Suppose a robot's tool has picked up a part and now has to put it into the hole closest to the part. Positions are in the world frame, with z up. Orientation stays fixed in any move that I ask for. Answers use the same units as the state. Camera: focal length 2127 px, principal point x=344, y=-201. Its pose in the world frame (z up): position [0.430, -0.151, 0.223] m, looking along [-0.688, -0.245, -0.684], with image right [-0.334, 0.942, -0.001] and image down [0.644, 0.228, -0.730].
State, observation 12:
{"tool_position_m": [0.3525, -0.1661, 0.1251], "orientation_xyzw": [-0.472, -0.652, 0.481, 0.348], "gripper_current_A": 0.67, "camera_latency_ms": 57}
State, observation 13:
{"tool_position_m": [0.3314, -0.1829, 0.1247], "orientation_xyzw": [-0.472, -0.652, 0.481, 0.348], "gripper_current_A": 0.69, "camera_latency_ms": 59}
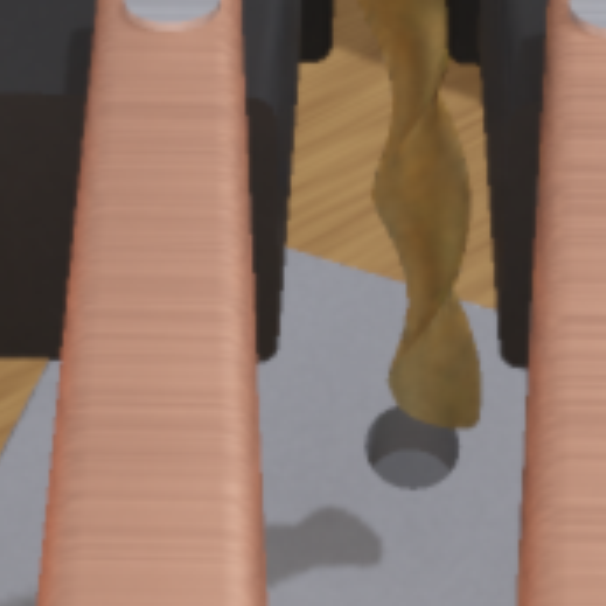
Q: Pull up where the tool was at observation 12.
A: [0.3525, -0.1661, 0.1251]
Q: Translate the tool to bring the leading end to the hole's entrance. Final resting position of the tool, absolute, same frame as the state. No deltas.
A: [0.3296, -0.1852, 0.1151]
